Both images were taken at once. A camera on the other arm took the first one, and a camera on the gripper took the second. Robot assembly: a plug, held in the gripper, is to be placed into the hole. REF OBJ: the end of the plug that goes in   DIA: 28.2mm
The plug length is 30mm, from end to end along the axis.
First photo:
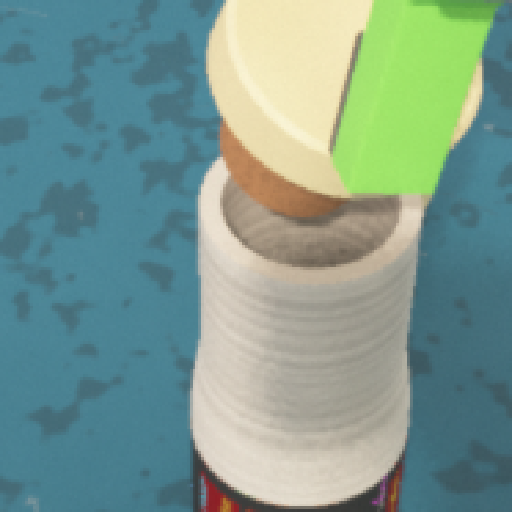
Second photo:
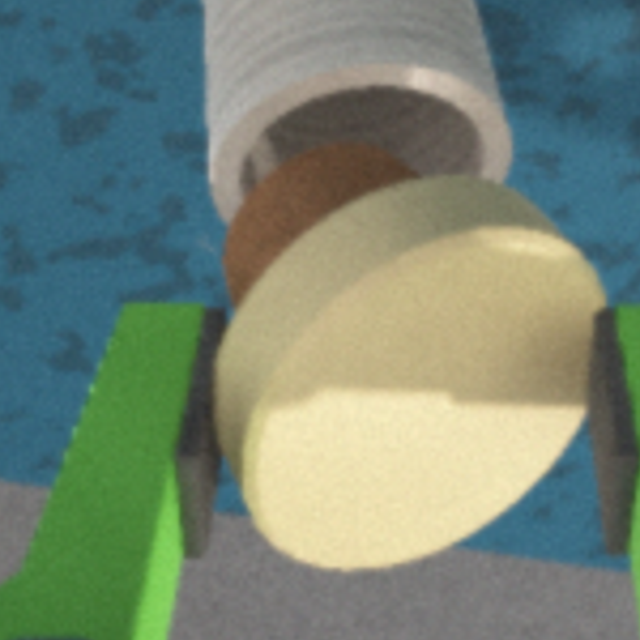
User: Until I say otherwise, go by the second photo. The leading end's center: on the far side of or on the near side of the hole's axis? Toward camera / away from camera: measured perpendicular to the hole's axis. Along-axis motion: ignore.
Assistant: far side
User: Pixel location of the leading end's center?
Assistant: [322, 233]
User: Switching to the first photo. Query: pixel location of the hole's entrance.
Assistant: [310, 202]
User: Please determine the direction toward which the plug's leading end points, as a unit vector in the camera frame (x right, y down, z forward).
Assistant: [-0.31, 0.41, 0.86]
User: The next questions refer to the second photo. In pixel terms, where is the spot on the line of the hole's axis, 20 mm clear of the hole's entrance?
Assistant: [386, 318]
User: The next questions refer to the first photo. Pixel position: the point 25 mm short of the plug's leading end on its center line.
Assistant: [347, 62]
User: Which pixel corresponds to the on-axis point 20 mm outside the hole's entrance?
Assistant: [315, 107]
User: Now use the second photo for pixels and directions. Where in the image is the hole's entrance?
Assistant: [364, 171]
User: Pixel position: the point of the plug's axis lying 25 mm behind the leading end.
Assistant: [420, 377]
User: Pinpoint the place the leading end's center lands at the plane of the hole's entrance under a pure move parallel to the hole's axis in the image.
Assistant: [317, 187]
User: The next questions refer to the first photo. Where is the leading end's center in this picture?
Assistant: [291, 151]
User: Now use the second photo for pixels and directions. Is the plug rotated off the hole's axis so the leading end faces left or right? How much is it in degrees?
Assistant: left, 19 deg
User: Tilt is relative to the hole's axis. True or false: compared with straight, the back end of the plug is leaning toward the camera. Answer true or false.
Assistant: true
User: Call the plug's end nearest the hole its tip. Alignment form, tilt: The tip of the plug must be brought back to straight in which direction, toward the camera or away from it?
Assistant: The tip must be brought back 13° toward the camera.
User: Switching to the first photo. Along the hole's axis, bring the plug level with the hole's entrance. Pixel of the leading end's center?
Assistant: [289, 181]
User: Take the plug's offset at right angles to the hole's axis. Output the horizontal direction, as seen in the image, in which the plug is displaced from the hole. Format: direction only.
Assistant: left
